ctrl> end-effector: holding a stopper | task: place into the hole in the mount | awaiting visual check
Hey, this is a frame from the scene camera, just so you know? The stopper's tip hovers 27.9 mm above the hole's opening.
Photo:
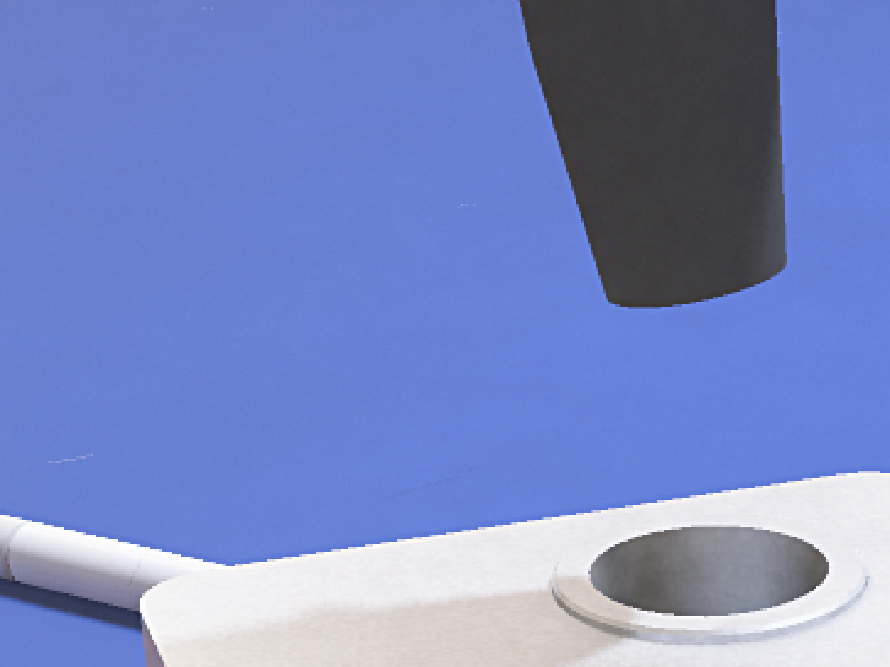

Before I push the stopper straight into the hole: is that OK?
Not yet. Tilt the stopper's top 9 degrees right and 3 degrees toward the camera, pivoting on its bottom. Shift the stopper 0.7 mm right. Then push it straight in.

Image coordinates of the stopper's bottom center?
(695, 278)

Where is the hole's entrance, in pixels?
(708, 569)

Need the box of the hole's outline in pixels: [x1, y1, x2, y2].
[589, 525, 829, 616]

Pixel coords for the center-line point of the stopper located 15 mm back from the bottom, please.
(667, 111)

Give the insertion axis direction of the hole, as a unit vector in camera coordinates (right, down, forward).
[0.07, 0.88, 0.46]

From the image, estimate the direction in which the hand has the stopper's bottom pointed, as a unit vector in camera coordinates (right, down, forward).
[0.22, 0.89, 0.40]

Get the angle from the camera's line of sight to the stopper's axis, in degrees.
76

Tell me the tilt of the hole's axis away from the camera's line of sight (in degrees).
68

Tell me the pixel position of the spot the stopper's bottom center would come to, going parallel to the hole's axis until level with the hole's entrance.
(700, 571)
